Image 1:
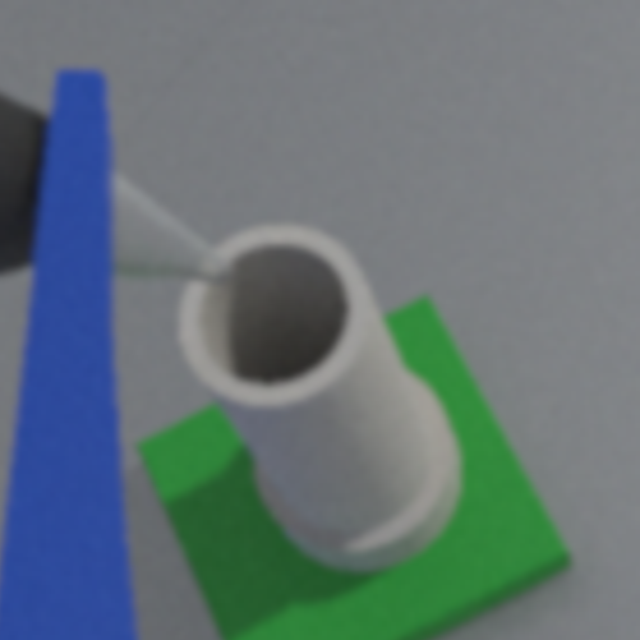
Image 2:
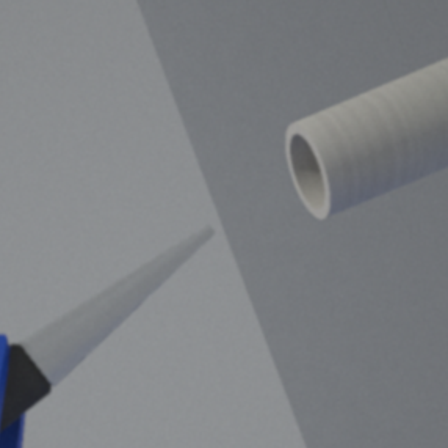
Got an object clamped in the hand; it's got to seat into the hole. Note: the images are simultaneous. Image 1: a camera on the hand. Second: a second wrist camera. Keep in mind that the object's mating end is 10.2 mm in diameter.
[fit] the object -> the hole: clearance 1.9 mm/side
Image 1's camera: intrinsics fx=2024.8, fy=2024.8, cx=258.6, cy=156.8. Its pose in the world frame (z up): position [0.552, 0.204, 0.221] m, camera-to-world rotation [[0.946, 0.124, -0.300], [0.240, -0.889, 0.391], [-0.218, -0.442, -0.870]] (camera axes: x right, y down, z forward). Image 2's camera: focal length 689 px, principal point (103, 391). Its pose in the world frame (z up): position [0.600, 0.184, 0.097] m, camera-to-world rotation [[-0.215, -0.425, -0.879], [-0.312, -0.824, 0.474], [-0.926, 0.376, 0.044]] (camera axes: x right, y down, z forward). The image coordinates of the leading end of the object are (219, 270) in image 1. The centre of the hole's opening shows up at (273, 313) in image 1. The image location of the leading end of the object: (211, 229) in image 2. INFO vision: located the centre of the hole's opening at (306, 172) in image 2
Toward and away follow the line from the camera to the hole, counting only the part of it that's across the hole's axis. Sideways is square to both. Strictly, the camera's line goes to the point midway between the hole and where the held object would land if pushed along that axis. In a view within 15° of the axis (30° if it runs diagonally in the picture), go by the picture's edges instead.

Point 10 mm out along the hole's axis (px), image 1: (248, 269)
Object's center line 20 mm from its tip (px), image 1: (124, 235)
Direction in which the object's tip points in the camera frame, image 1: [0.32, 0.18, 0.93]
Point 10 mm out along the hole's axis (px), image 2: (254, 193)
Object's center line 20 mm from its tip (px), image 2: (122, 297)
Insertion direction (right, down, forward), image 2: [0.93, -0.38, -0.04]
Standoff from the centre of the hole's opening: 20.2 mm
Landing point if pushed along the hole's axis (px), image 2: (318, 184)
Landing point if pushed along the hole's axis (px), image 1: (272, 358)

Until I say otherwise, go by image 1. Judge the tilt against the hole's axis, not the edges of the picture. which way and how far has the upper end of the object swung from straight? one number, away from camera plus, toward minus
-10.5°

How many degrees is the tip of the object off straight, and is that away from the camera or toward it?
10.5°, away from the camera

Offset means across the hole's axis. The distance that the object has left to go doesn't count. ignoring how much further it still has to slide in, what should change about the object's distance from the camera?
make it farther

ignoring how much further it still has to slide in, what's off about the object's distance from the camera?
it's too close

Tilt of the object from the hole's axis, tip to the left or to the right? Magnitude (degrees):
13.0° right

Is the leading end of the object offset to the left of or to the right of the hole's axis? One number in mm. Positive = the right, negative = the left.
-2.1

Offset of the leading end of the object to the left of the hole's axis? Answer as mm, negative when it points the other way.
2.1

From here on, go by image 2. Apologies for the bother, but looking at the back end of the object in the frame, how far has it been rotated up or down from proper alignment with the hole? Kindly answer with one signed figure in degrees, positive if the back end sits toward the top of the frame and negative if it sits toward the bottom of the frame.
-14.6°

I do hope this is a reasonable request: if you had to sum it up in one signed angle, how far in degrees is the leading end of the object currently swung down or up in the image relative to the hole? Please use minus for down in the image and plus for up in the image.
+14.6°
